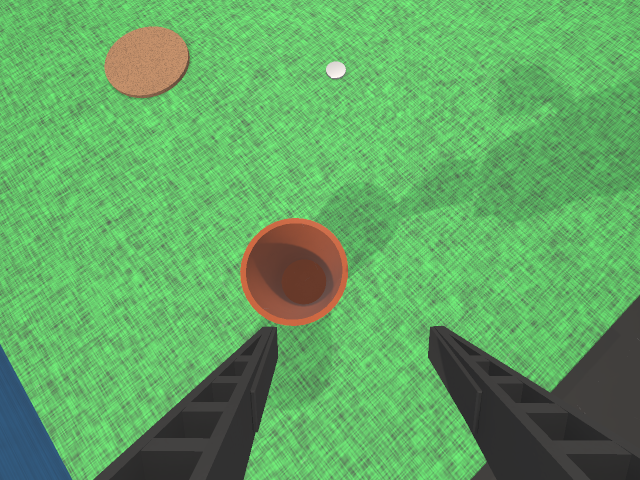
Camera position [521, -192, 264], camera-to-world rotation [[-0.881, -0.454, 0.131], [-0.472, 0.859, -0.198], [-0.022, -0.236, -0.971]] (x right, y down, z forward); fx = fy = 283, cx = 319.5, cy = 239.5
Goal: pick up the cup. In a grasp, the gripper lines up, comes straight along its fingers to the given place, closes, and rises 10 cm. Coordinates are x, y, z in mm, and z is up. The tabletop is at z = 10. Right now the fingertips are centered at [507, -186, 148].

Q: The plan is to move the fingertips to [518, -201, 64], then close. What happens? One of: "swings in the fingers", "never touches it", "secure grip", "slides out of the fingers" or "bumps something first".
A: bumps something first
